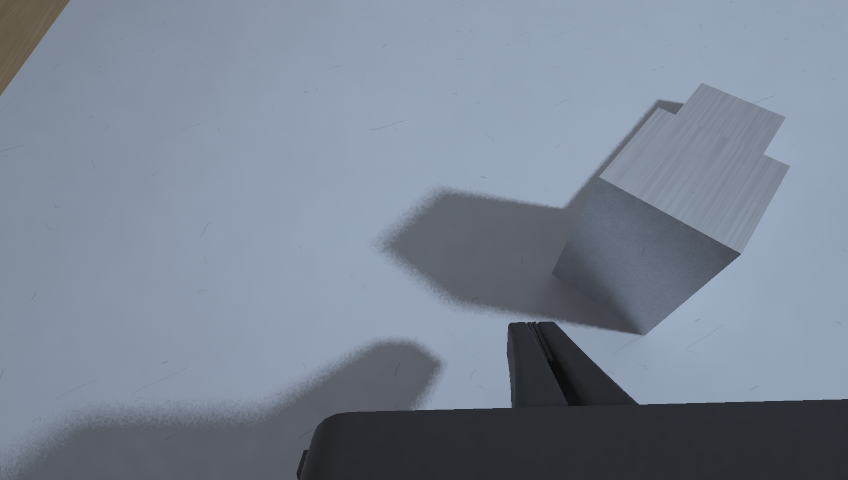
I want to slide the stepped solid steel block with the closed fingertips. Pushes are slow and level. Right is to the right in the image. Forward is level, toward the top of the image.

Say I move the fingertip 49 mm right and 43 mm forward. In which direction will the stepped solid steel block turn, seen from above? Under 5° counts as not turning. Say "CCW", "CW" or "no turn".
no turn

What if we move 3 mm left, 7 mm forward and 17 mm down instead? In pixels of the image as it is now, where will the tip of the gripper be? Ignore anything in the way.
(508, 334)
